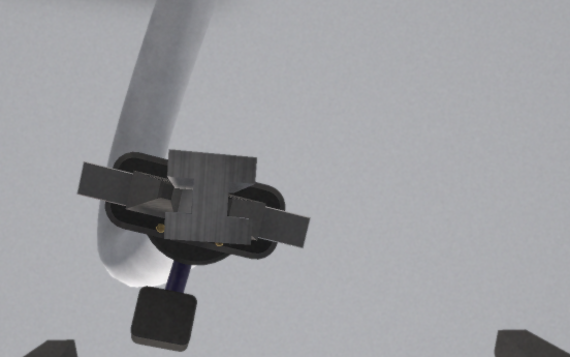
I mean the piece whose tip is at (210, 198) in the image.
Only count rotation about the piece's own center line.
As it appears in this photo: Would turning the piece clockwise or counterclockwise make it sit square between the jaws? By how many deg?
Clockwise, 9 degrees
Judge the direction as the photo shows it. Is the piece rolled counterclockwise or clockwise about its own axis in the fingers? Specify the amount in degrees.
Counterclockwise, 9 degrees
